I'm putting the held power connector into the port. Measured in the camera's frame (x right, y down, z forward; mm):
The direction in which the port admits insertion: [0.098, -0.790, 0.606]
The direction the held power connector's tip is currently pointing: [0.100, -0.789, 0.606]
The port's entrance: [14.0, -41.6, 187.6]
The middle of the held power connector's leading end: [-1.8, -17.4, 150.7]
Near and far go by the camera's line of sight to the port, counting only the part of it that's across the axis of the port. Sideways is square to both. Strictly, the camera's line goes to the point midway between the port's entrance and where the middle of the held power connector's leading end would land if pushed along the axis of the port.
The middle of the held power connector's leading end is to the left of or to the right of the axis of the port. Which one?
Left
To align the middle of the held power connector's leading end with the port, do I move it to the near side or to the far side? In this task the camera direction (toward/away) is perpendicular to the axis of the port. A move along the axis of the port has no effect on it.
Far side
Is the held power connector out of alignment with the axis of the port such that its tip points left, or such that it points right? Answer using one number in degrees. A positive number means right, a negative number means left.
0.1
